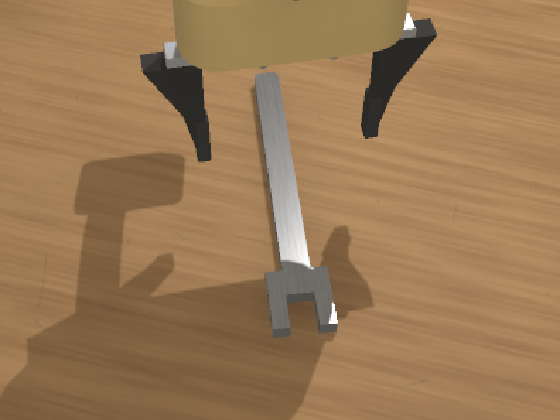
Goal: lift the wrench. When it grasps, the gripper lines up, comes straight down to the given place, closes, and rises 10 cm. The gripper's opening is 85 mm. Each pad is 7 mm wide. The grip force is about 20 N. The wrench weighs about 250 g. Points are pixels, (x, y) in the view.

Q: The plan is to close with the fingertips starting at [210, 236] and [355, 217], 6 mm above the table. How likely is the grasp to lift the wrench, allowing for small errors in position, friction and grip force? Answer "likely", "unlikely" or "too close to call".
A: likely
